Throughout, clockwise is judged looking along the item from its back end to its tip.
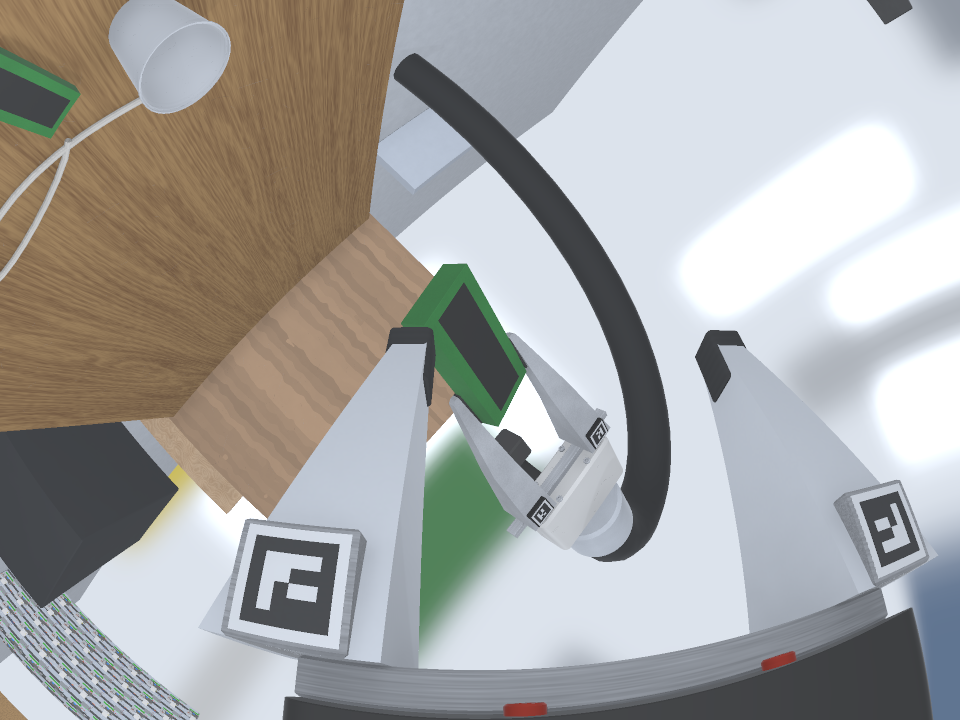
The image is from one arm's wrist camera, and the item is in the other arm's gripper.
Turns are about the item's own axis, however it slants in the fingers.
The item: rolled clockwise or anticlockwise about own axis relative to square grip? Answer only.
Clockwise
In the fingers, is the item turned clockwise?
Yes
